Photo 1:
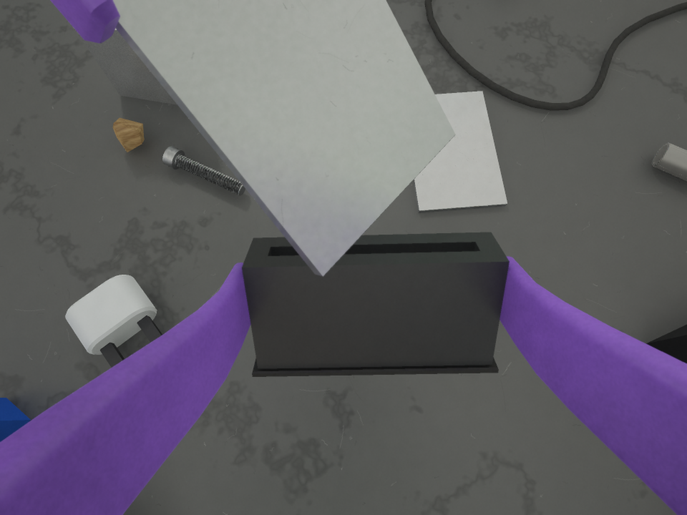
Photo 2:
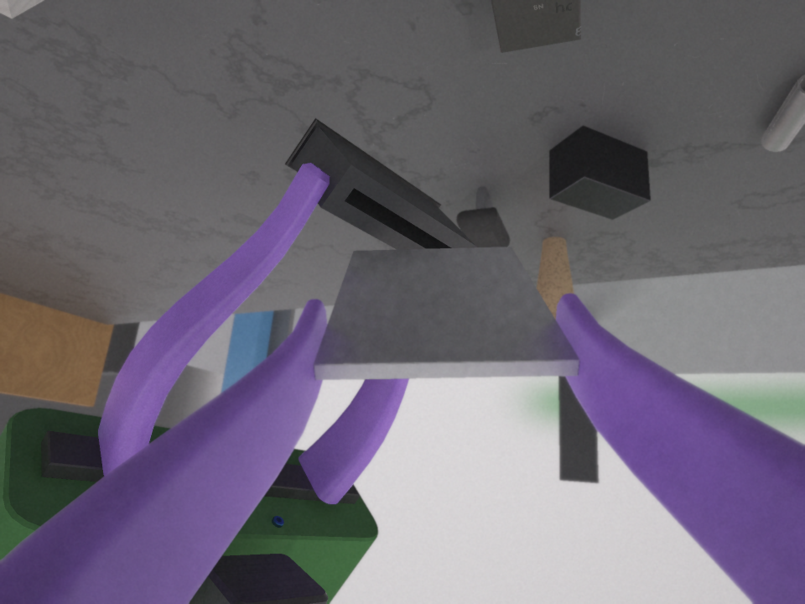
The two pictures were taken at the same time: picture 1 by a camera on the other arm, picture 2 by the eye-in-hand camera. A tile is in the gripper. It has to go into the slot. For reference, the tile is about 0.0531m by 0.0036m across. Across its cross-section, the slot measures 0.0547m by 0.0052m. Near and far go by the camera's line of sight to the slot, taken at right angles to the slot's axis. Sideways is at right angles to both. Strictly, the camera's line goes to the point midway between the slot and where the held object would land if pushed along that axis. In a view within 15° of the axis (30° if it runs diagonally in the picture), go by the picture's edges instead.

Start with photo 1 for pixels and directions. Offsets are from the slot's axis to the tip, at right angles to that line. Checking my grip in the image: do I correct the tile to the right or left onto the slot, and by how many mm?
Left, 4.2 mm
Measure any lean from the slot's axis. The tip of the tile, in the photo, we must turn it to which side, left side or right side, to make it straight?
left
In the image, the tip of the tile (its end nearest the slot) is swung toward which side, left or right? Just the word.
right
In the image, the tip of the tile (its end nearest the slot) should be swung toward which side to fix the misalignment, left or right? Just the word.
left
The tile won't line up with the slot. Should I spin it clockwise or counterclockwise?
Spin it 40° clockwise.
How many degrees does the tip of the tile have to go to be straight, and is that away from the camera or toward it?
5°, toward the camera
